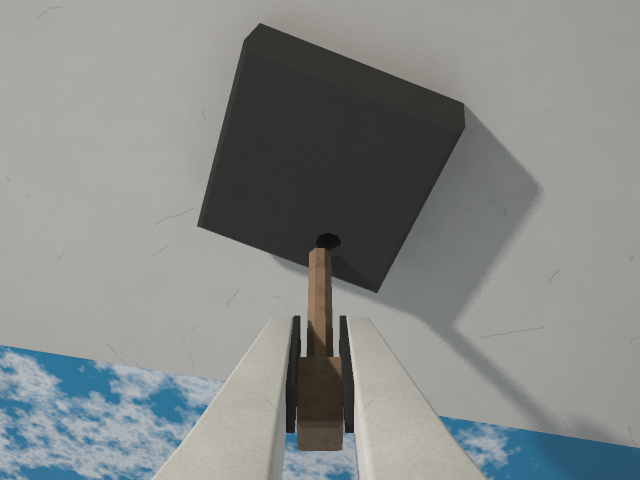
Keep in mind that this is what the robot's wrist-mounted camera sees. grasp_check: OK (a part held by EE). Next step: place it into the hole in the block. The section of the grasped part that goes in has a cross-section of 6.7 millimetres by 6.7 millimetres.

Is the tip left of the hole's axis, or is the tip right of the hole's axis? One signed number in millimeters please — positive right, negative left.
-1.6
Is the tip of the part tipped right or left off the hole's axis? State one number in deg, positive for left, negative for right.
9.7
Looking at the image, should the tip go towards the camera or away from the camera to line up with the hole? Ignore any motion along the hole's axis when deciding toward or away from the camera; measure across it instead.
Towards
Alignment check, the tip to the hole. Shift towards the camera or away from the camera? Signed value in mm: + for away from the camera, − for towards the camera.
-3.4
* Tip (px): [320, 255]
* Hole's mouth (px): [328, 243]
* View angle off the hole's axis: 36.1°
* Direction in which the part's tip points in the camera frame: [0.00, -0.59, 0.81]
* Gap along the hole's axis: 2.7 mm
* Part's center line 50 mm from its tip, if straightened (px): [285, 377]
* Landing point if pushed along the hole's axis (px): [321, 250]
